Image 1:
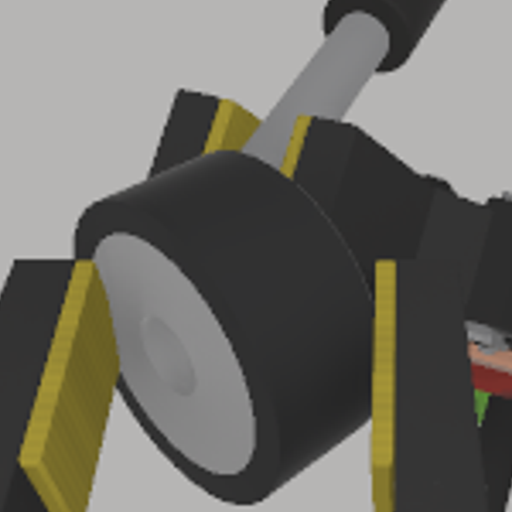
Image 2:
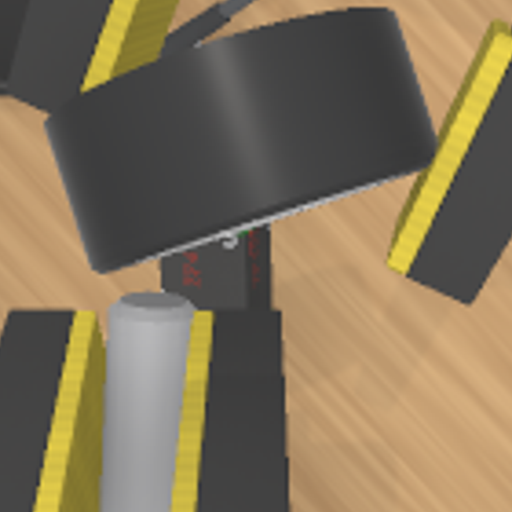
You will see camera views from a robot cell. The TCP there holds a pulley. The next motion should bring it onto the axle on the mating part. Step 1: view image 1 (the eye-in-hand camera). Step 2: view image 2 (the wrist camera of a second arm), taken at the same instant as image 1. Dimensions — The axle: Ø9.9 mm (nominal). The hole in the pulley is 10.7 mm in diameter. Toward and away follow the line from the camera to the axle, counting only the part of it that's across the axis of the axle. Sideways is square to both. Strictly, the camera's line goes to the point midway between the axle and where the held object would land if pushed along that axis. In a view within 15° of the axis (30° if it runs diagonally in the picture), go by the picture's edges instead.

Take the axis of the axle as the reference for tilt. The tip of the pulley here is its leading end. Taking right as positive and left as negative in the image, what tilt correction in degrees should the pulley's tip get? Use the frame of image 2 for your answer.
-22°

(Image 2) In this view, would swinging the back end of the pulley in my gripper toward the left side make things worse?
Yes

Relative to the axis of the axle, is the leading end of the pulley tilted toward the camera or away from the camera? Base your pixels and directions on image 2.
Toward

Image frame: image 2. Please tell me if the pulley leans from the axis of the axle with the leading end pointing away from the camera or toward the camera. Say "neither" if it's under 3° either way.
Toward

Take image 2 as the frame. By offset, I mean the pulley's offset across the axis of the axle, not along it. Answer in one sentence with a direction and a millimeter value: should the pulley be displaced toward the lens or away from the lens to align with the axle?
It should be displaced 1.4 mm away from the lens.

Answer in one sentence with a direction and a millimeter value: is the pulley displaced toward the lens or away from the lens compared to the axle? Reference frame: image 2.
It is displaced 1.4 mm toward the lens.
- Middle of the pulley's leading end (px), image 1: [276, 293]
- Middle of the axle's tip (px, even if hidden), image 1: [228, 224]
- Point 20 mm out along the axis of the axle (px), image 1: [154, 327]
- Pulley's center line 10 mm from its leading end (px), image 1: [214, 329]
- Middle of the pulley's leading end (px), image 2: [270, 219]
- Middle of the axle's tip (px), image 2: [153, 299]
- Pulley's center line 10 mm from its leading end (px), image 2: [242, 133]
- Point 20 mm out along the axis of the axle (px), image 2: [162, 121]
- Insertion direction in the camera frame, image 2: [-0.08, 0.98, 0.17]
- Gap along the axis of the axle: 10.2 mm
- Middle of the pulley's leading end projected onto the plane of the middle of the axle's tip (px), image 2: [264, 308]
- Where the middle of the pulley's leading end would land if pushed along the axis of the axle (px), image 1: [309, 241]

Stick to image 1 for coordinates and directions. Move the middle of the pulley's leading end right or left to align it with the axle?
Left

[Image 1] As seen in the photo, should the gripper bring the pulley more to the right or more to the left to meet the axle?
It should bring it more to the left.

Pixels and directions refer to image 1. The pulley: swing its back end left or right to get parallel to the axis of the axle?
Right
